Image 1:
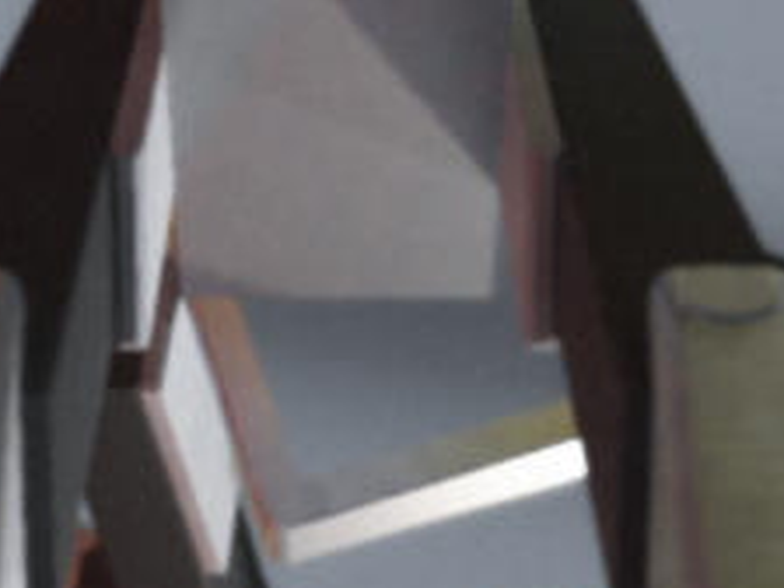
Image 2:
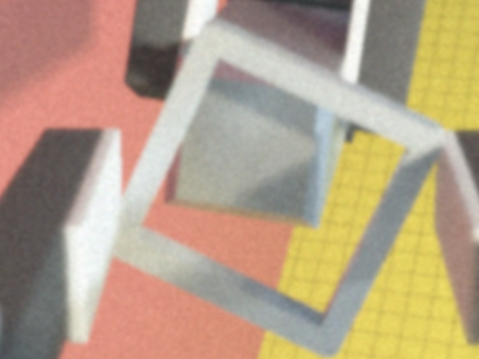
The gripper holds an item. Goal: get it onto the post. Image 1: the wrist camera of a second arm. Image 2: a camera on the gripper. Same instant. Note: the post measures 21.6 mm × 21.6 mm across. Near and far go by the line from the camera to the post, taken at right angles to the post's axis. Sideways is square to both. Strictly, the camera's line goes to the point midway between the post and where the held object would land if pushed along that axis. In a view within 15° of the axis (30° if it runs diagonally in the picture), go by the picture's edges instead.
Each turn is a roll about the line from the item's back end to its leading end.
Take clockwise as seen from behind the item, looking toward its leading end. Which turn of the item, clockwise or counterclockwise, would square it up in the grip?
counterclockwise

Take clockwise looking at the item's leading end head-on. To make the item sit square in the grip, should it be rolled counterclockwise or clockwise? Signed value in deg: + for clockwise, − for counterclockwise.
24

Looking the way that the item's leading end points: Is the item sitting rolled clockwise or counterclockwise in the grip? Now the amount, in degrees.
24° clockwise

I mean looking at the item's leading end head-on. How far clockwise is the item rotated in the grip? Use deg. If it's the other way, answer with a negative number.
-24
